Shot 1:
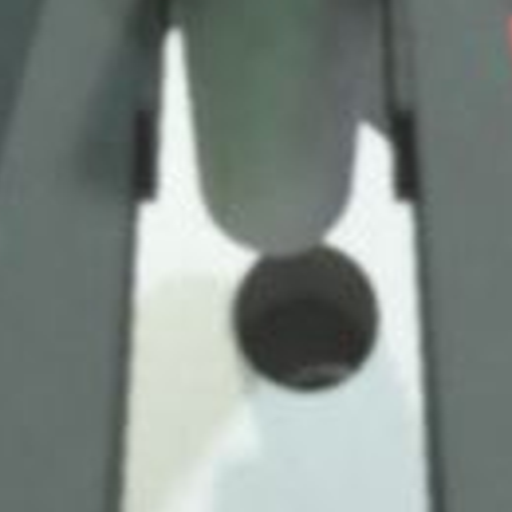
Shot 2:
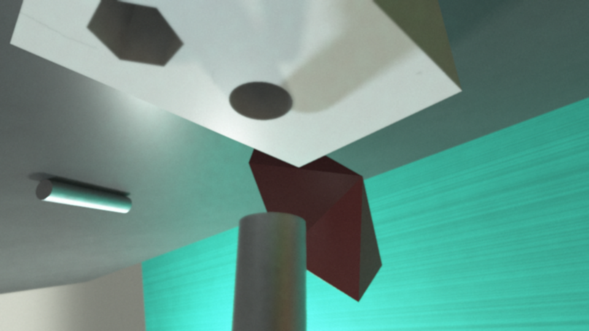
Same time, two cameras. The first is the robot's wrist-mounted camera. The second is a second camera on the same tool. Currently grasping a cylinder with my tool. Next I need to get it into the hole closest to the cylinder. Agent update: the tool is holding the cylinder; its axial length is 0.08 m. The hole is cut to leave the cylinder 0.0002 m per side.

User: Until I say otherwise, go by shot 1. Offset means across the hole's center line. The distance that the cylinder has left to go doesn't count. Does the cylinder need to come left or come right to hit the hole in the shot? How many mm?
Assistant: Right, 3 mm
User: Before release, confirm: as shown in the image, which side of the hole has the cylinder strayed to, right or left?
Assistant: Left
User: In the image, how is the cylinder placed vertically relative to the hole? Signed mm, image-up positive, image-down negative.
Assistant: +7 mm
